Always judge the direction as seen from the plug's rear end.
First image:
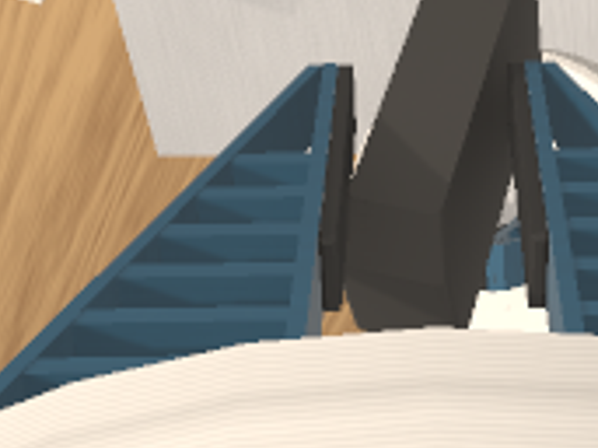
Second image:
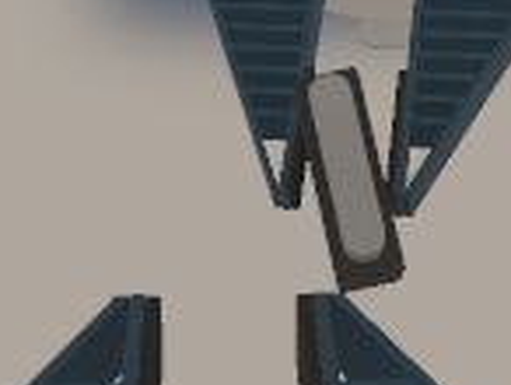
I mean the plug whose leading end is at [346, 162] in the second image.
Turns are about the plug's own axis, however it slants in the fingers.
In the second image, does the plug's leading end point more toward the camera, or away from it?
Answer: Toward
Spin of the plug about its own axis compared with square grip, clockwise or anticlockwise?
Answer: Clockwise
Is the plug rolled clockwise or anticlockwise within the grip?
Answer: Clockwise
